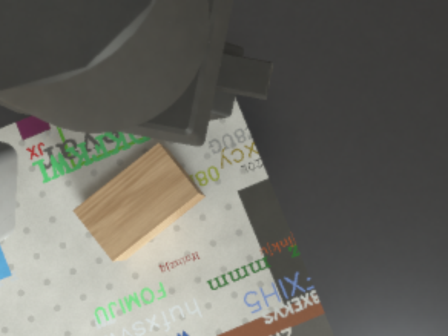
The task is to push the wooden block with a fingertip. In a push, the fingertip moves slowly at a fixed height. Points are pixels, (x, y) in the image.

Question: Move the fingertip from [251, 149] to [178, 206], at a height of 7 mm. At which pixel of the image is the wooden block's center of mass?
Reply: [141, 203]

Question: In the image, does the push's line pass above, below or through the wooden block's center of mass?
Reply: Below it

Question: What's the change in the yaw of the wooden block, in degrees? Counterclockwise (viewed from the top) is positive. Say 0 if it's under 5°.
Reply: -29
